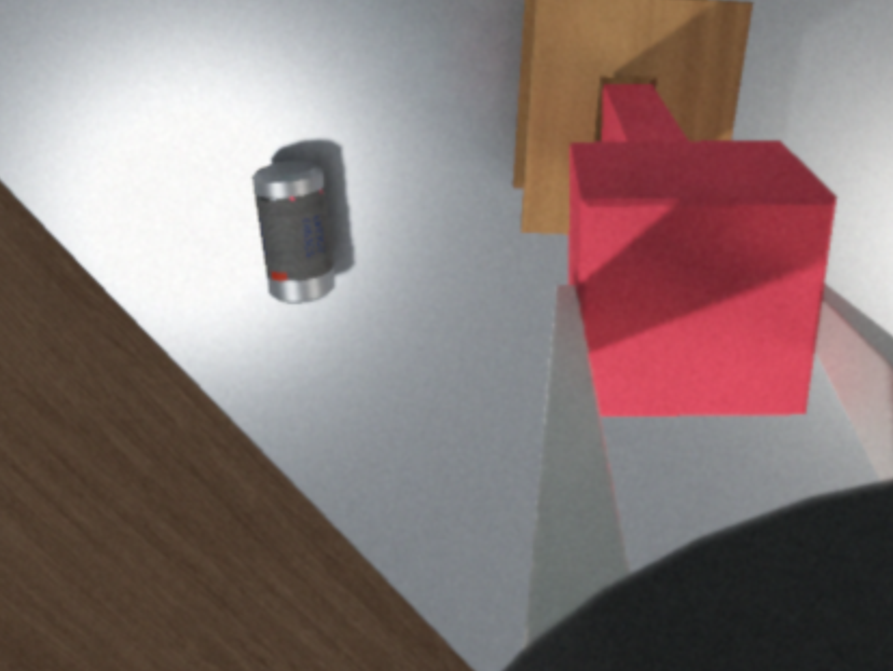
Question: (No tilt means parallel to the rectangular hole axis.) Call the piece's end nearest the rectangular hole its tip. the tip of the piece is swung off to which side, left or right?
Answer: right

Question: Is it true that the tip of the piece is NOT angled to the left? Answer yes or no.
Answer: yes

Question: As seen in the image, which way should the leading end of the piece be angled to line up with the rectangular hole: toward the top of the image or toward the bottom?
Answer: bottom

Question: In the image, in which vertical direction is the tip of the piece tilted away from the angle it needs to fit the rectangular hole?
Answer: Up

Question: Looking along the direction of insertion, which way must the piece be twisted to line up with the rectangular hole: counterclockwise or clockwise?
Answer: clockwise

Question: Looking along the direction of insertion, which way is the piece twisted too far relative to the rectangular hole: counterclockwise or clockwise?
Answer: counterclockwise

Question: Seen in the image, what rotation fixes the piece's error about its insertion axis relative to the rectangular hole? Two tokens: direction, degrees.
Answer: clockwise 4
